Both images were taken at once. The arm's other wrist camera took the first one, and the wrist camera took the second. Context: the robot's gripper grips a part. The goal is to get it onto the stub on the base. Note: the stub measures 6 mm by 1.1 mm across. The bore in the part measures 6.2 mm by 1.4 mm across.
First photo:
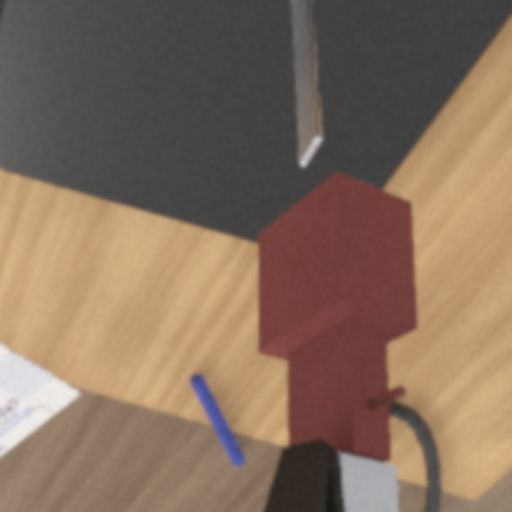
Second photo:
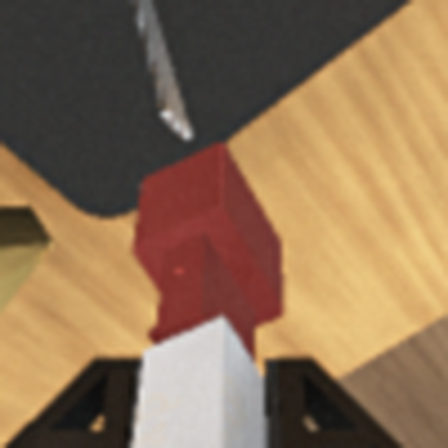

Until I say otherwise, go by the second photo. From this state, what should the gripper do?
Tilt the part's rear end 9.1° right and 9.3° to the far side, pivoting on its leading end. Turn it 9.8° counterclockwise, as seen from its rear end. Shift the part 1.5 mm left and 3.9 mm to the near side. Then guide it straight on.
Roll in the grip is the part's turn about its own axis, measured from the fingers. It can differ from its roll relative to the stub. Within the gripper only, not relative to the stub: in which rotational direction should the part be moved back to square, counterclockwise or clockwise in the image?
Clockwise
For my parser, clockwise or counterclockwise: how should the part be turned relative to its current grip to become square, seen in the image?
clockwise
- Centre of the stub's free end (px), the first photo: [311, 152]
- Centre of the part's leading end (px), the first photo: [332, 218]
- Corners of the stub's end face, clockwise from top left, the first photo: [316, 136], [323, 138], [305, 167], [298, 165]
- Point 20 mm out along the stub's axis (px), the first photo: [317, 254]
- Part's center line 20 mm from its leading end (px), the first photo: [335, 355]
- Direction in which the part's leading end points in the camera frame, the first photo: [0.03, -0.95, 0.30]
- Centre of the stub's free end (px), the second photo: [177, 126]
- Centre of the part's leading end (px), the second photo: [213, 212]
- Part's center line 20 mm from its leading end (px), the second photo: [209, 291]
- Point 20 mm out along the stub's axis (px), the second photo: [199, 205]
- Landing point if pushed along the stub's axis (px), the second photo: [193, 145]
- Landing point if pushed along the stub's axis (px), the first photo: [326, 131]
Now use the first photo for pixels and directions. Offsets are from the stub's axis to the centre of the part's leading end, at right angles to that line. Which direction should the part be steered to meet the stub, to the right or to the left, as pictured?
It should be steered to the left.
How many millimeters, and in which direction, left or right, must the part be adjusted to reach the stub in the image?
2.4 mm, left
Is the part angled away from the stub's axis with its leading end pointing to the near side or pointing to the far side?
Near side
